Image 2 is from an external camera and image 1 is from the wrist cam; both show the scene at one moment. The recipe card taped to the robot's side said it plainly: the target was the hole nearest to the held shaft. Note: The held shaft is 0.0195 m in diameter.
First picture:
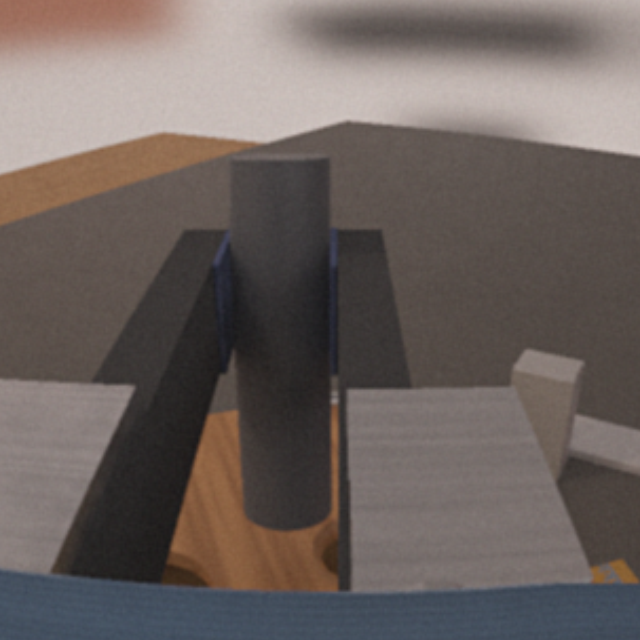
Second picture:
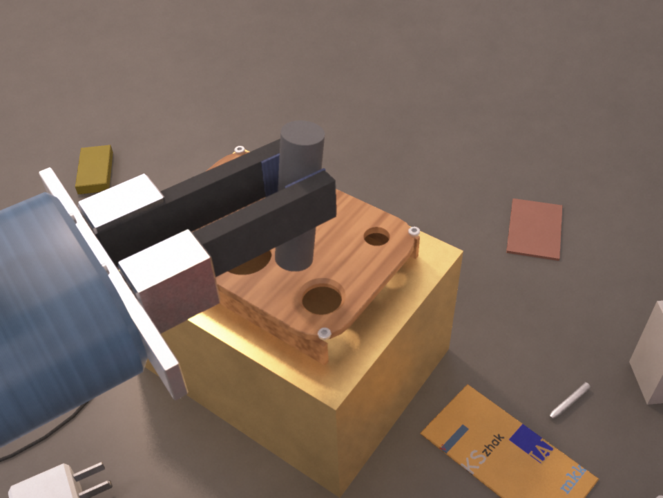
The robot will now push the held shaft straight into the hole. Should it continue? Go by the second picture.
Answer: No. Swing the held shaft's top 7.0° left and 4.3° to the near side, pivoting on its bottom. Move the held shaft 13 mm right and 13 mm to the near side. Then slide it straight in.
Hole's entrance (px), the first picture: (364, 546)
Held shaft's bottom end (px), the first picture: (287, 507)
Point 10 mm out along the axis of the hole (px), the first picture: (365, 515)
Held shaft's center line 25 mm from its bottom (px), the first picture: (284, 404)
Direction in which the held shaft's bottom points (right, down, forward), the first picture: [0.00, 0.98, 0.20]
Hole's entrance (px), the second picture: (321, 296)
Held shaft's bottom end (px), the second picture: (293, 258)
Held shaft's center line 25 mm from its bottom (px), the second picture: (296, 220)
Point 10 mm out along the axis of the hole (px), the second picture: (320, 283)
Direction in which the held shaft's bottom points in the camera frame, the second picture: [-0.09, 0.74, 0.67]
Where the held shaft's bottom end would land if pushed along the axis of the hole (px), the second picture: (296, 279)
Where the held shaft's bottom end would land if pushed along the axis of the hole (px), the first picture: (290, 559)
